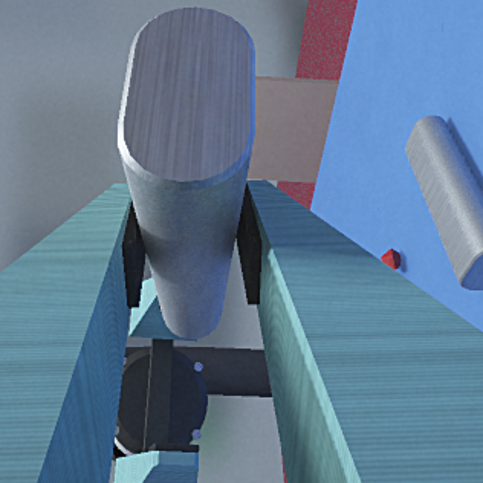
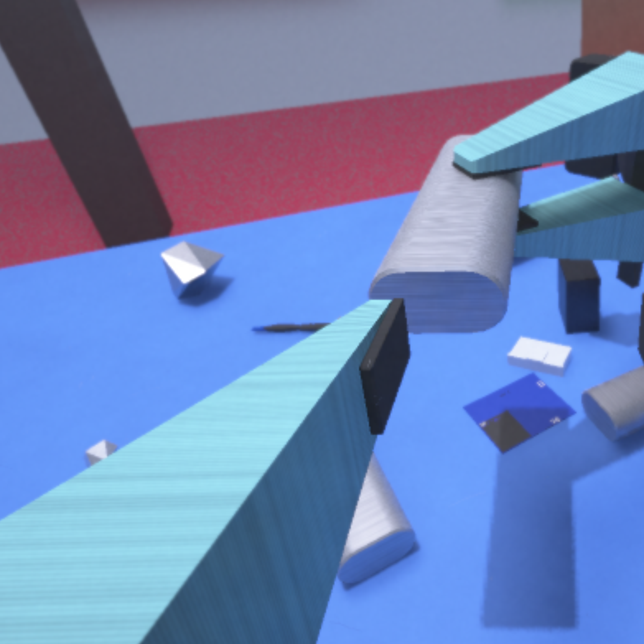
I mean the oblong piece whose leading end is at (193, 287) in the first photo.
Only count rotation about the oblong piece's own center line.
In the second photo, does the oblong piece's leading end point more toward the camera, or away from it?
Toward

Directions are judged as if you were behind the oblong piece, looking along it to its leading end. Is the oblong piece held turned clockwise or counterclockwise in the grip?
Clockwise

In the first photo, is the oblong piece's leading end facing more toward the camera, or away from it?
Away
